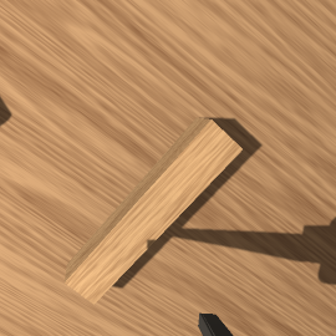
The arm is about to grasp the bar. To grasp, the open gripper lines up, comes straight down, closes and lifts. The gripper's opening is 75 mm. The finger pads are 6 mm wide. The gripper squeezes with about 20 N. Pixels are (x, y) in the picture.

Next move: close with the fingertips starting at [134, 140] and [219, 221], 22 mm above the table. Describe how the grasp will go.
It's held firmly, and lifts cleanly.
